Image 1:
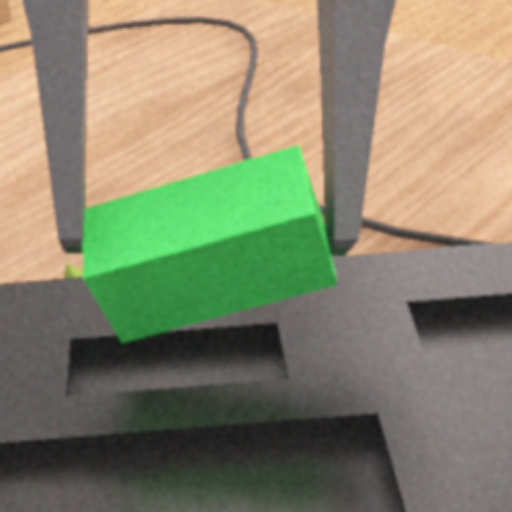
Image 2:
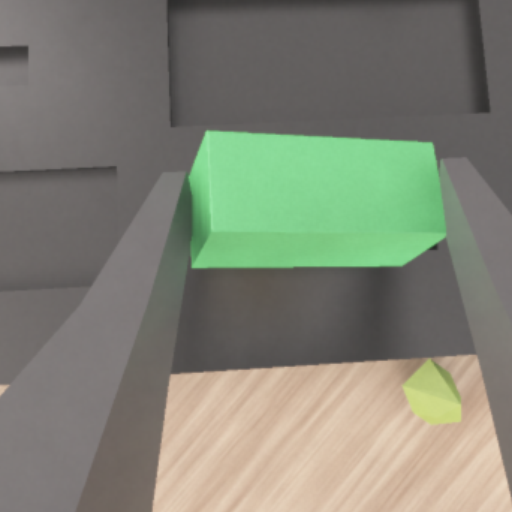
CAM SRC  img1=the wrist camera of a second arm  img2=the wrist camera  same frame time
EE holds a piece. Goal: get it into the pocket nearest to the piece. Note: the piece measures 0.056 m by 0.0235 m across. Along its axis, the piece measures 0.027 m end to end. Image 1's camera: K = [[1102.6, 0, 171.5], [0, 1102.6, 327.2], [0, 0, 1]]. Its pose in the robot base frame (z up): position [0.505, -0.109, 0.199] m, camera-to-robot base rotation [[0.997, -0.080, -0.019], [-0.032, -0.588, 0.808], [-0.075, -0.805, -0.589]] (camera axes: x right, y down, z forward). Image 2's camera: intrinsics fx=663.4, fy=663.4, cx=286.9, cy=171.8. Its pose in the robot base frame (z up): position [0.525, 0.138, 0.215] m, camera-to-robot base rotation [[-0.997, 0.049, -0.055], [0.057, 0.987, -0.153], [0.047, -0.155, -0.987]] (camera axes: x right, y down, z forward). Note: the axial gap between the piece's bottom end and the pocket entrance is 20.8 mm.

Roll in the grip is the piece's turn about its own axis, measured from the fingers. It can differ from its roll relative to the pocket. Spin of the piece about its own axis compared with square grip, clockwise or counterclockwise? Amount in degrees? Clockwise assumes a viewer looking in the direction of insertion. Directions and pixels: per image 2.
Counterclockwise, 4°

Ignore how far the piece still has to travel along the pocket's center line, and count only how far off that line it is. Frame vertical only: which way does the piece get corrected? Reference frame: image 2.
Toward the top

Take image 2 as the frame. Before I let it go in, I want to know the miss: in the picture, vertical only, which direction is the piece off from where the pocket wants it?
Down

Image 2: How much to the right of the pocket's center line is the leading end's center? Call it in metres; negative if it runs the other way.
-0.0137

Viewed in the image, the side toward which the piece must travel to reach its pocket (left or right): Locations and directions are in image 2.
Right

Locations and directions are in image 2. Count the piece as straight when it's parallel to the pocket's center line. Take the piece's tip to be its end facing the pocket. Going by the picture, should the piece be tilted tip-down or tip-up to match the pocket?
tip-up
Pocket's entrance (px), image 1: (175, 357)
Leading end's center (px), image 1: (223, 279)
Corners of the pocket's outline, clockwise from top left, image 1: (69, 338), (278, 322), (288, 378), (65, 395)
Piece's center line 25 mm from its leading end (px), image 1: (193, 215)
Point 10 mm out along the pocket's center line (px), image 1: (172, 327)
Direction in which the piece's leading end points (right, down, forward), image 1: [0.32, 0.58, 0.75]
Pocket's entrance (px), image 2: (339, 213)
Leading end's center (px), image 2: (297, 223)
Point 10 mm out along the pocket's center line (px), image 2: (343, 209)
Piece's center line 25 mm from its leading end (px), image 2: (329, 185)
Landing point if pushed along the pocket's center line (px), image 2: (292, 229)
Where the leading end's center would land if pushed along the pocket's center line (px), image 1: (227, 344)

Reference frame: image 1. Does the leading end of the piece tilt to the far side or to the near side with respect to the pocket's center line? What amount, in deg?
Far side, 15°

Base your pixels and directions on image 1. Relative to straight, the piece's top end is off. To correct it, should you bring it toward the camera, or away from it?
away
